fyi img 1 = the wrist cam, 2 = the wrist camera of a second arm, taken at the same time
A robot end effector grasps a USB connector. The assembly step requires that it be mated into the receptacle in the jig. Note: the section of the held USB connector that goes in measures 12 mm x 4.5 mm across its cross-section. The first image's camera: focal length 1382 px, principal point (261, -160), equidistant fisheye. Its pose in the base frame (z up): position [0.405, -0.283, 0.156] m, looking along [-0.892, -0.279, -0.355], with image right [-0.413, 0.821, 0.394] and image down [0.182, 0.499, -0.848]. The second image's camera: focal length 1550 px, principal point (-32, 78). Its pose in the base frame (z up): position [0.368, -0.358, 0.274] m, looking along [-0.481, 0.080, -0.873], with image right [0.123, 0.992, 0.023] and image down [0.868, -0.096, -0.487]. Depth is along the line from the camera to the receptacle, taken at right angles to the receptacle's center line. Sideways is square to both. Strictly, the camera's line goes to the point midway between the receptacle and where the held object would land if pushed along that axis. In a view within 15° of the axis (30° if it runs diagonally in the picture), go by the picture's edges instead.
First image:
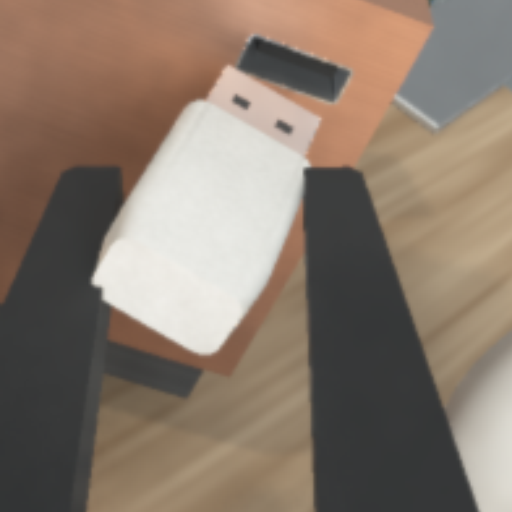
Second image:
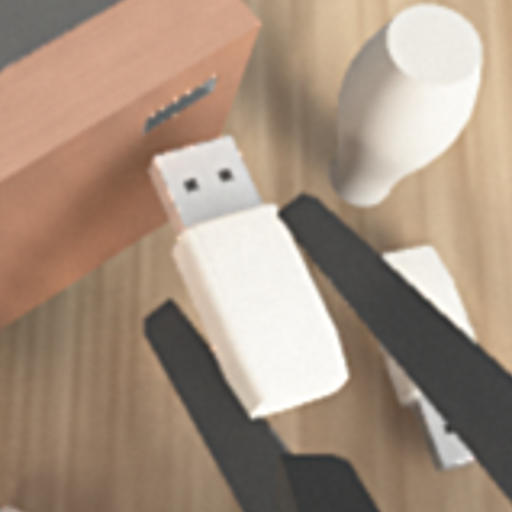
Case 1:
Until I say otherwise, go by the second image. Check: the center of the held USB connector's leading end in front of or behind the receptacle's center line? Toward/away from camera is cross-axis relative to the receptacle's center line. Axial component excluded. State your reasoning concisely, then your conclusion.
The second image: tip at (189, 152), receptacle at (180, 104)
The first image: tip at (265, 105), receptacle at (294, 70)
Let g be the gap along the axis, d the offset away from the second image's camera, and s the offset to the right in the second image
s ≈ -3.3 mm
In the second image it looks 6.0 mm out along the axis: 0.95 g + 0.3 d = 6.0
In the first image it looks 3.8 mm out along the axis: 0.53 g + 0.84 d + 0.03 s = 3.8
Solving: g = 6.1 mm, d = 0.8 mm
=> behind
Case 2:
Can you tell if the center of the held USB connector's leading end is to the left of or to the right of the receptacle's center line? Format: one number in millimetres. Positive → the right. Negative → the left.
-3.3
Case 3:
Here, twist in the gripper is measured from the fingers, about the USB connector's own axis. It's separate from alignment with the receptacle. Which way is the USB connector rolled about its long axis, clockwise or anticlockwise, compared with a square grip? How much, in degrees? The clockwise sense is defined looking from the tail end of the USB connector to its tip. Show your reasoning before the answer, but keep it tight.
Across its tip, its midline runs from (150, 163) to (227, 141)
Square in the fingers, that would run from (151, 170) to (227, 133)
So it's rolled about 27° clockwise
=> 27° clockwise
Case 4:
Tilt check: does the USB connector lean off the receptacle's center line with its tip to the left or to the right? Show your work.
Tip at (189, 152)
30 mm back along its center line: (276, 346)
If it were straight, that would be at (326, 321)
The difference has a component of 53.8 px to the left
At about 7.51 px/mm, that's 53.8 / 7.51 = 7.2 mm
Its tail end leans asin(7.2 / 30) = 14° that way, so its tip points to the right
=> right
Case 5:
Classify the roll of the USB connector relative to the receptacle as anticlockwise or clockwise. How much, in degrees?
3° clockwise
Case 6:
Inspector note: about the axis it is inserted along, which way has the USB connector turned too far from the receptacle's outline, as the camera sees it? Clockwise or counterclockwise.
clockwise
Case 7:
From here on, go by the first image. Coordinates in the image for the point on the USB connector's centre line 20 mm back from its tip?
(217, 198)
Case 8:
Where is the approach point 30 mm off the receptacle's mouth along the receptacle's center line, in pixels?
(300, 235)
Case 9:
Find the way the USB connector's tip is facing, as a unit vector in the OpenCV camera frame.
[0.24, -0.29, 0.93]
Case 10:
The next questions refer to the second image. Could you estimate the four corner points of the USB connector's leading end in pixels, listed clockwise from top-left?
(153, 156), (231, 134), (223, 148), (147, 170)
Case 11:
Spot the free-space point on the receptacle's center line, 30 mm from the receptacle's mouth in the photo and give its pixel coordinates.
(315, 269)
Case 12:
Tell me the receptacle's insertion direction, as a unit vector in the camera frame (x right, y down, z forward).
[-0.56, -0.73, 0.39]
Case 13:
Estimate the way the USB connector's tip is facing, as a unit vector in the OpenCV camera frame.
[-0.32, -0.83, 0.45]
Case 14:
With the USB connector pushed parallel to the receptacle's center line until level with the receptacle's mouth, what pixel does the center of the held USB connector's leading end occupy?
(163, 120)
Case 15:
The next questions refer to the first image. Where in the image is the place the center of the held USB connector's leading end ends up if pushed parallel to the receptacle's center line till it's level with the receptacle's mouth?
(265, 76)
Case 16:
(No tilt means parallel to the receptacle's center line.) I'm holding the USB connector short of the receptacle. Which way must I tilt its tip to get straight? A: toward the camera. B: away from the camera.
A
